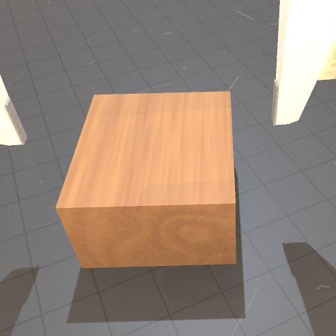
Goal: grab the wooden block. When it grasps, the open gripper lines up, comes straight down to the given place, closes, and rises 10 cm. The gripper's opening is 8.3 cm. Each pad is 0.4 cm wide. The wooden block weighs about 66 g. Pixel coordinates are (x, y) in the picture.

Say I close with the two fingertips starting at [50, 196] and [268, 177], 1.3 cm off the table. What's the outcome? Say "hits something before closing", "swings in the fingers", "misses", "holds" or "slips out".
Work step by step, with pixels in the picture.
Way in: clear.
The fingers overlap it by 2.0 cm from their tips.
Width at the pads: 5.5 cm
Once gripped, the pads press on it about 5° from head-on.
Weight: about 66 g
Center of mass: [160, 174], 0.4 cm horizontally from the middle of where it's gripped
The pads can hold that.
Answer: holds
